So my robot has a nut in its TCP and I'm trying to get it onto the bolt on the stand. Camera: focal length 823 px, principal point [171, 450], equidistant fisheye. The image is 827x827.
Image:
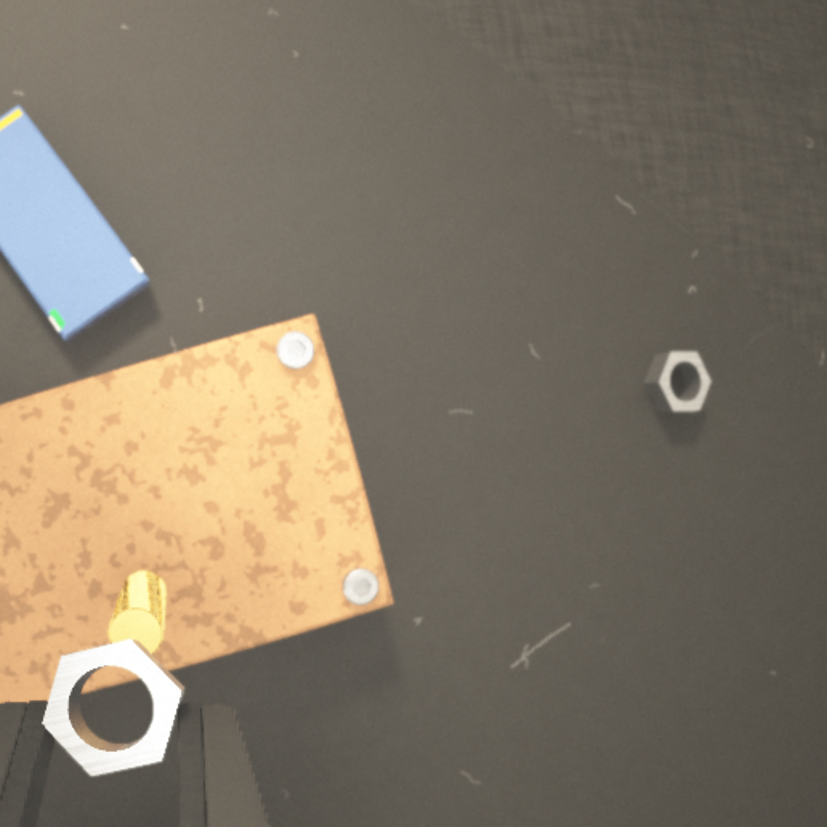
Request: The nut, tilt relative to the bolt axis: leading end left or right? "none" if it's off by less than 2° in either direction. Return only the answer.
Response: right
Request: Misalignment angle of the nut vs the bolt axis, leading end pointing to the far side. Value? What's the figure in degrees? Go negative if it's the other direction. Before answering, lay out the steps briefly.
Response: Leading end at [119, 704]
10 mm back along its center line: [106, 710]
If it were straight, that would be at [113, 737]
The difference has a component of 23.1 px to the near side
At about 9.35 px/mm, that's 23.1 / 9.35 = 2.5 mm
Its back end leans asin(2.5 / 10) = 14° that way, so its leading end points to the far side
Answer: 14
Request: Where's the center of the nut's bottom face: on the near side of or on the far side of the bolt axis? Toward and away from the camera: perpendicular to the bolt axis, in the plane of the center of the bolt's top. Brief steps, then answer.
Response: Leading end at [119, 704], bolt at [135, 634]
Gap along the axis ≈ 27.7 mm
Pushed straight on, it lands at [133, 639]
Its miss has a component of 6.0 px to the far side
Scale that way ≈ 6.74 px/mm
Offset = 6.0 / 6.74 = 0.9 mm
Answer: far side
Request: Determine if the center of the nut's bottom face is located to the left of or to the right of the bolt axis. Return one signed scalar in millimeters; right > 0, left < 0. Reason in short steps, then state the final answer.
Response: Leading end at [119, 704], bolt at [135, 634]
Gap along the axis ≈ 27.7 mm
Pushed straight on, it lands at [133, 639]
Its miss has a component of 1.1 px left
Scale that way ≈ 7.04 px/mm
Offset = 1.1 / 7.04 = 0.2 mm
Answer: -0.2
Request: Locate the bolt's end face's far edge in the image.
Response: [130, 659]
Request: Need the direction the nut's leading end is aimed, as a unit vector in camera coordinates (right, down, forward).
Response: [0.07, 0.24, 0.97]
